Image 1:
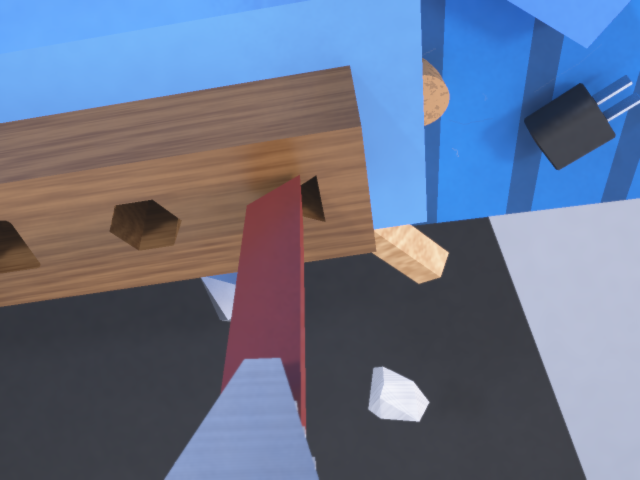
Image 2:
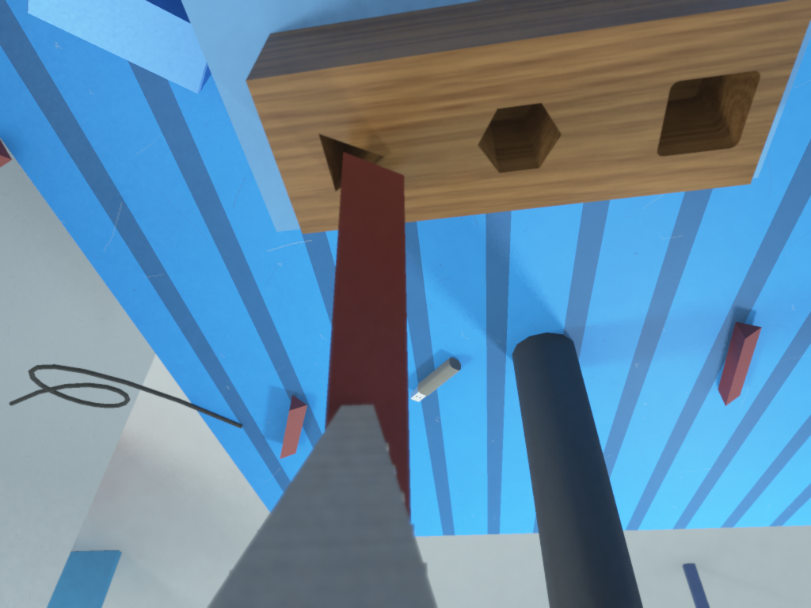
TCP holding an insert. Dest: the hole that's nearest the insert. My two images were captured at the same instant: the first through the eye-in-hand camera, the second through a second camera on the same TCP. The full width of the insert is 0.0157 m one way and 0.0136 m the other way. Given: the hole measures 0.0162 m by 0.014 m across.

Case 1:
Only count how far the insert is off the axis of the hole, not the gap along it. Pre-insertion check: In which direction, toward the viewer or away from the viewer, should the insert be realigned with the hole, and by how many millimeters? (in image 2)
Toward the viewer, 1 mm
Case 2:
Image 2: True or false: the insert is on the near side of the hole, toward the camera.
False
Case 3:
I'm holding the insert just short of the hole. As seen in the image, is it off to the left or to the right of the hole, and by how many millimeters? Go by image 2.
To the right, 5 mm
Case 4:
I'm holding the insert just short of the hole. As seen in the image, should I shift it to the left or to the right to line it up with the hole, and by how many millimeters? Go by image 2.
To the left, 5 mm
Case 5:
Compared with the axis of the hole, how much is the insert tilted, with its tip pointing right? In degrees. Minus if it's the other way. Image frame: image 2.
-4
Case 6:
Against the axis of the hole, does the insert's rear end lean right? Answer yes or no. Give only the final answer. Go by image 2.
yes
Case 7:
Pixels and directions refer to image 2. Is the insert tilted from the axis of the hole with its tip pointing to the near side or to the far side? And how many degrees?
near side, 11°
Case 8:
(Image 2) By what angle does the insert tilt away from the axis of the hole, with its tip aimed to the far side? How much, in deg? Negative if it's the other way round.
-11
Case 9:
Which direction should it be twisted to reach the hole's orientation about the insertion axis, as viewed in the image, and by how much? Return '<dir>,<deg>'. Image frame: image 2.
counterclockwise,7
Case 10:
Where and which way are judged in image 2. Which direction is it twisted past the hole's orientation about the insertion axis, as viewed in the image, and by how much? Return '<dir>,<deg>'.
clockwise,7
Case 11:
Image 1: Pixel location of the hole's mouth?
(303, 202)
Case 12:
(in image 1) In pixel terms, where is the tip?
(283, 203)
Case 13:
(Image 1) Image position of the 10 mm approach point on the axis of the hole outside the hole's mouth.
(304, 229)
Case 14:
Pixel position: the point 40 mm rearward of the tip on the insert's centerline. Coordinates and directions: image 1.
(279, 309)
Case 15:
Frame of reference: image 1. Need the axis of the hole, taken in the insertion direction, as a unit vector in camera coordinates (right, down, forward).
[-0.06, -0.71, 0.70]
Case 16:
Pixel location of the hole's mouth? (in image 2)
(346, 161)
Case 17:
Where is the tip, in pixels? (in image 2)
(366, 176)
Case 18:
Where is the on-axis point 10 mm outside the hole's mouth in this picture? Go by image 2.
(342, 185)
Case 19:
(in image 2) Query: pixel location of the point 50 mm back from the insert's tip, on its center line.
(360, 366)
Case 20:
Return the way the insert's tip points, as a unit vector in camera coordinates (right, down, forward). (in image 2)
[-0.02, -0.84, 0.54]
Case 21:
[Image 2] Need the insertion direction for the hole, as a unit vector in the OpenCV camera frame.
[0.01, -0.72, 0.69]
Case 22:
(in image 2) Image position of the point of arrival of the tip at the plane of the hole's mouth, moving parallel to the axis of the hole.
(367, 170)
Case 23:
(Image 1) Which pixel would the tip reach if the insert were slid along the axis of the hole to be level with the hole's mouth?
(283, 196)
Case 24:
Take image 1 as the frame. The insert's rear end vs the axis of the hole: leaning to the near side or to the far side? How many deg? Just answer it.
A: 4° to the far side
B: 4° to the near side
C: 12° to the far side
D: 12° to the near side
D
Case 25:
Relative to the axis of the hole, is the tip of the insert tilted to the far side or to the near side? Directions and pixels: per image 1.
far side
